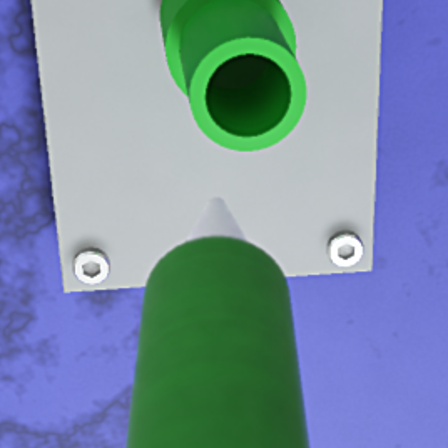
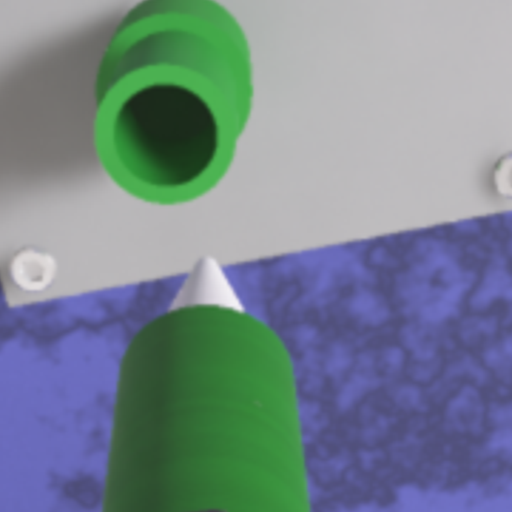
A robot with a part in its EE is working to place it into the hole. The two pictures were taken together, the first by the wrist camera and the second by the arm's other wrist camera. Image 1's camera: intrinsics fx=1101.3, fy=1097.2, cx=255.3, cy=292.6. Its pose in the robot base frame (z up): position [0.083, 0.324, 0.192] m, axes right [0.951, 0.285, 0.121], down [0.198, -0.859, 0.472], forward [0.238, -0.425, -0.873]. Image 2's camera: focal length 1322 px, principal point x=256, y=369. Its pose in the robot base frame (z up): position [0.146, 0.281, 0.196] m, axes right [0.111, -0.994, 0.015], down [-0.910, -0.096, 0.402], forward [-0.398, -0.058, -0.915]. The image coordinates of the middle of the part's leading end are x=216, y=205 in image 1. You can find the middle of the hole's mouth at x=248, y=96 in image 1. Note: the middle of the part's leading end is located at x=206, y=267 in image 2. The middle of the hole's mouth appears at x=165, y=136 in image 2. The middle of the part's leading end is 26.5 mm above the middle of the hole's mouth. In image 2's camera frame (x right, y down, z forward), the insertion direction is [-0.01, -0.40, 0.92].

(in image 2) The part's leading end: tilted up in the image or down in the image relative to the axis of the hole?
Up
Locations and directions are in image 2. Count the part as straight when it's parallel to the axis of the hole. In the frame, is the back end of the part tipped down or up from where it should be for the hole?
down
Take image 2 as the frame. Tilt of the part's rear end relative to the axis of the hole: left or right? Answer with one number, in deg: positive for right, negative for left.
1.1
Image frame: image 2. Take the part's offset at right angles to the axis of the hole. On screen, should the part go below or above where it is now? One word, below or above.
above
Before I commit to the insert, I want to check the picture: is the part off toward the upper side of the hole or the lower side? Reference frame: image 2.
It's off toward the lower side in the picture.
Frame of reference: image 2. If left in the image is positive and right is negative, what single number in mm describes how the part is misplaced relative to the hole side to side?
-4.8 mm
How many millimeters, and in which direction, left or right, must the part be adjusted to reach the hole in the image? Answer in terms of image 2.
4.8 mm, left
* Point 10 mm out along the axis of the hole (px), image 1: x=257, y=121
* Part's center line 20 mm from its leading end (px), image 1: x=217, y=291
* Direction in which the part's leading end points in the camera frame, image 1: [-0.03, -0.48, 0.88]
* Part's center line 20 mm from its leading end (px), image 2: x=206, y=371
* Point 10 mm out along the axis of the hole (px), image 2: x=161, y=159
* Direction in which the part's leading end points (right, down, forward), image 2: [-0.03, -0.48, 0.88]
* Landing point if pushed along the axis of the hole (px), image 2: x=210, y=188
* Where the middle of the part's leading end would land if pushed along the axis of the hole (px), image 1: x=198, y=124
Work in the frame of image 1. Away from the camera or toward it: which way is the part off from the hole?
away
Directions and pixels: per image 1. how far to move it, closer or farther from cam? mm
closer, 1.9 mm
